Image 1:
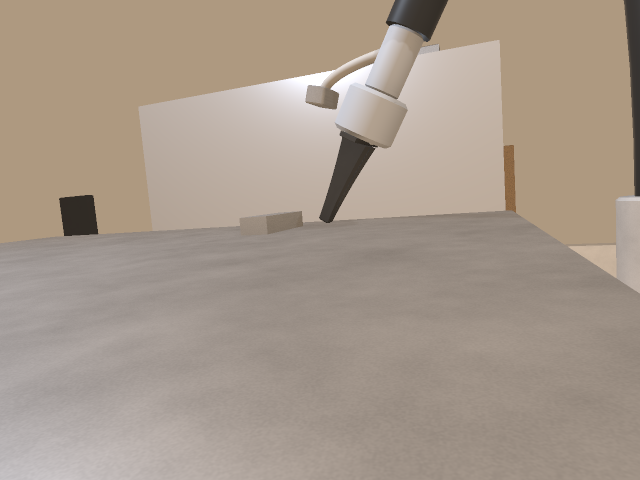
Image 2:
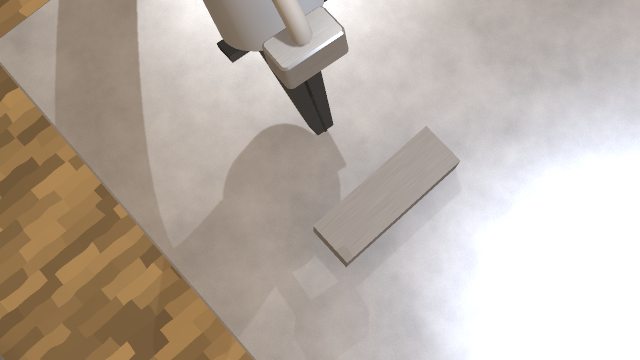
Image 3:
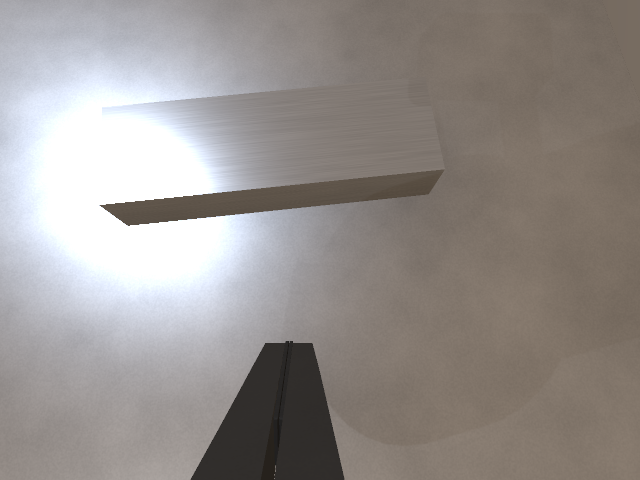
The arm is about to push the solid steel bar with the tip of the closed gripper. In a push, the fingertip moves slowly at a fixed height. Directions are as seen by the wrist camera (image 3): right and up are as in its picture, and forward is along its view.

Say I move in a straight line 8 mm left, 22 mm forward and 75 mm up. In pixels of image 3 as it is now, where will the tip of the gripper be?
(274, 159)

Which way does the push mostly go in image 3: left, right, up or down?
up

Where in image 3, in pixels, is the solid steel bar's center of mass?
(273, 152)

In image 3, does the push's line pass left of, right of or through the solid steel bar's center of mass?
Through it

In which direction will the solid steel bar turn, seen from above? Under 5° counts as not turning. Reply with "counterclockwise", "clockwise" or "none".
none
